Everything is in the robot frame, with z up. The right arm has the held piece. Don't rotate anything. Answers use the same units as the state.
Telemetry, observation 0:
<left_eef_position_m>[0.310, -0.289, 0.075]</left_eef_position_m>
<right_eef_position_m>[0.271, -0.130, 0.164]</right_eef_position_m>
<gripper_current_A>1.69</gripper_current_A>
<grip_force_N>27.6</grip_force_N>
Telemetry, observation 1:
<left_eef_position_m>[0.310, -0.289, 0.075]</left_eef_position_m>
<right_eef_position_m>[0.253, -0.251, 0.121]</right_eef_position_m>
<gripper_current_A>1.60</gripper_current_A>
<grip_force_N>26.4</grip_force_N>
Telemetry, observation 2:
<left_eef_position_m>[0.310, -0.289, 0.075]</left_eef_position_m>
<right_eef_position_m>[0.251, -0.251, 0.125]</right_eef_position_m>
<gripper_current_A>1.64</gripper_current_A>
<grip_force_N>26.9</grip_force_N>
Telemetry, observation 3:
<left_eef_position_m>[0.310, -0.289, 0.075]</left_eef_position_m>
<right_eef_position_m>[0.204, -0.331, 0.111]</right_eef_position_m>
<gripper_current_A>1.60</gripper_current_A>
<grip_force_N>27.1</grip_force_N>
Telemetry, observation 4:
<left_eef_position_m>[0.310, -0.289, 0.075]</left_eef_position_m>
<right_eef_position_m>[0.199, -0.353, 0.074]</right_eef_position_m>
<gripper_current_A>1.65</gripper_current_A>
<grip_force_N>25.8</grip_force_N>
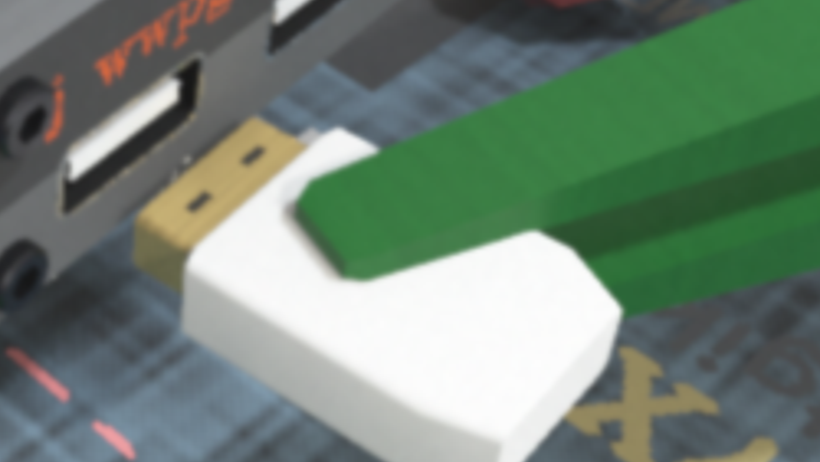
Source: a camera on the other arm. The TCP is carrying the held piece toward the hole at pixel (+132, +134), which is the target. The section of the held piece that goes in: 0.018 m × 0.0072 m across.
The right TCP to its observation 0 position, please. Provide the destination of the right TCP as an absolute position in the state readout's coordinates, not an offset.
[0.271, -0.130, 0.164]
